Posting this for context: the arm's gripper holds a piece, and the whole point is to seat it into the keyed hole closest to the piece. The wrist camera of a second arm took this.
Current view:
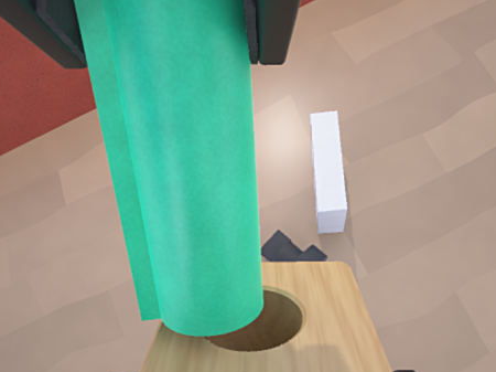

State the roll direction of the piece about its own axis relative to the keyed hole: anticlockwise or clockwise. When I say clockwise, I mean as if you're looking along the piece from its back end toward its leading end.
Anticlockwise
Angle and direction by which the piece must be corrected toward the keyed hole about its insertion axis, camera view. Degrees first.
9° clockwise
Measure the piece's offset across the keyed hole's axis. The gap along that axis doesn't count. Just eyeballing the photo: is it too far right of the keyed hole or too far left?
It's too far left.
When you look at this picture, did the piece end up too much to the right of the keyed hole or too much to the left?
left
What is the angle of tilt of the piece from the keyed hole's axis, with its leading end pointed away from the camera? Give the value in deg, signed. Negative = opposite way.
-3
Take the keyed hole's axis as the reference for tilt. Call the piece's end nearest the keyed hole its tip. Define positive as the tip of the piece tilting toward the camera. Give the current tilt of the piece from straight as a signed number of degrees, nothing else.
3
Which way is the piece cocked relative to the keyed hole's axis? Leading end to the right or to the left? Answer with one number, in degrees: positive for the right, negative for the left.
1
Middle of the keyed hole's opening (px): [251, 313]
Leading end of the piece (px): [212, 305]
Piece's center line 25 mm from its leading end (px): [201, 215]
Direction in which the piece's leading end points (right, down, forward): [0.04, 0.91, 0.42]
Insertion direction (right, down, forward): [0.02, 0.89, 0.46]
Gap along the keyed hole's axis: 3.1 mm
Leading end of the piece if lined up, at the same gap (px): [250, 304]
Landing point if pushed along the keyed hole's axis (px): [213, 314]
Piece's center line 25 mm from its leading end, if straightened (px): [204, 216]
